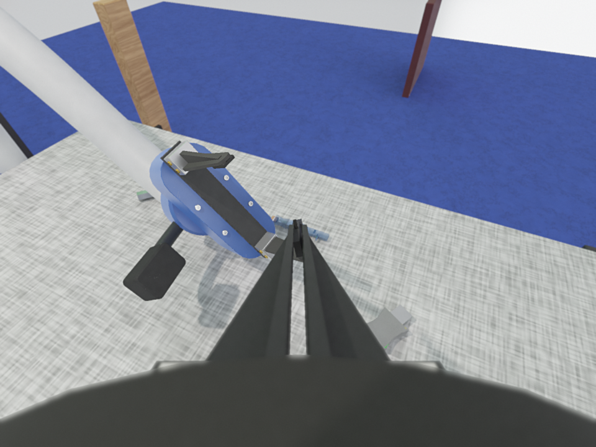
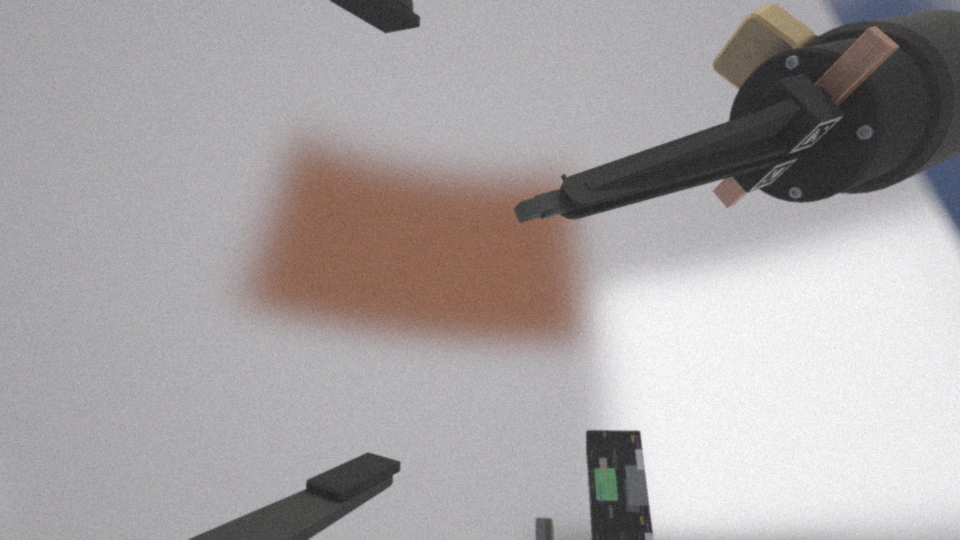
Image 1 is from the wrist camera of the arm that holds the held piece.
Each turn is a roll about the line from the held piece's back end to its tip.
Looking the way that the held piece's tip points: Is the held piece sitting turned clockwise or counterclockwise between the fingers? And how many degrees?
counterclockwise, 12°
